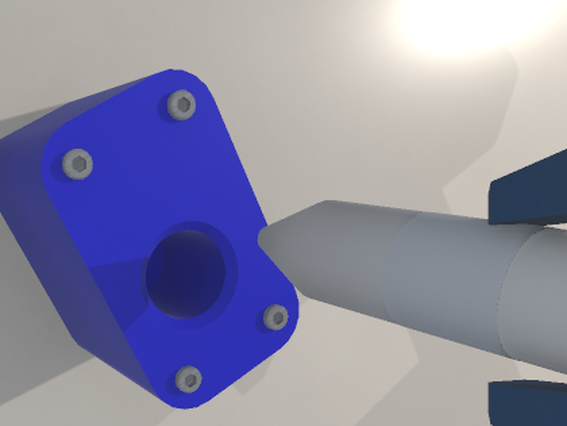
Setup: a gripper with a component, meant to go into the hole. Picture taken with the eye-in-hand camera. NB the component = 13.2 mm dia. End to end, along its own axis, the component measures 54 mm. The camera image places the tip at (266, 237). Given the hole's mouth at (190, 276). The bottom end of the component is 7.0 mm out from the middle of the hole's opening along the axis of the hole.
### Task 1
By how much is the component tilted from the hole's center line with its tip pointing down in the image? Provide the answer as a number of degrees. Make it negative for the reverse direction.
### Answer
-3
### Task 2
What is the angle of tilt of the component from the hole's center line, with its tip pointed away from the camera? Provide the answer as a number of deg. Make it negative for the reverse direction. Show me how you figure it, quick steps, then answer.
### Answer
If it were straight, the component would be seen about 34° from end-on
It's seen about 42° from end-on
Its tail end leans 42 - 34 = 8° farther from the camera, so its tip points closer to the camera
Answer: -8
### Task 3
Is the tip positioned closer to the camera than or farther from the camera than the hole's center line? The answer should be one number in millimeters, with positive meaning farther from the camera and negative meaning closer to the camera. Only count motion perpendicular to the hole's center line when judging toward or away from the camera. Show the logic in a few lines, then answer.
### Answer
Tip at (266, 237), hole at (190, 276)
Gap along the axis ≈ 7.0 mm
Pushed straight in, it lands at (240, 234)
Its miss has a component of 40.7 px farther from the camera
Scale that way ≈ 5.67 px/mm
Offset = 40.7 / 5.67 = 7.2 mm
Answer: +7.2
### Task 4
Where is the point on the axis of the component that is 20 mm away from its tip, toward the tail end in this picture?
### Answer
(374, 260)
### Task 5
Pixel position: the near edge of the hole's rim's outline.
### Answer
(150, 269)
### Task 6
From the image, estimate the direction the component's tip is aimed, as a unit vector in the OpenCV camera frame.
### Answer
[-0.52, -0.22, 0.82]
